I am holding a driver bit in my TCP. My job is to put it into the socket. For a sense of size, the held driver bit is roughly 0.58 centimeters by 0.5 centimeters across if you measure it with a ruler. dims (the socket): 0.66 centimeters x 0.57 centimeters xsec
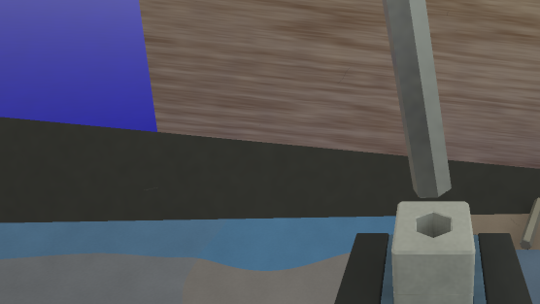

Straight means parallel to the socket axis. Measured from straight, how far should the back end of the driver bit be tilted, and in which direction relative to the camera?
6°, toward the camera

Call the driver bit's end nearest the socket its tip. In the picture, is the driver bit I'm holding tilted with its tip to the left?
No

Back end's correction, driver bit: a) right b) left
a

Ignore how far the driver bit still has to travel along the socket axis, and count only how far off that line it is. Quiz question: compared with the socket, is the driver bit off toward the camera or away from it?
Toward it

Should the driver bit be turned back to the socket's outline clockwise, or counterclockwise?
clockwise

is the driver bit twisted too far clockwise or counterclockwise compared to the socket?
counterclockwise

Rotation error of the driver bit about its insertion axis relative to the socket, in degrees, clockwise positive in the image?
-18
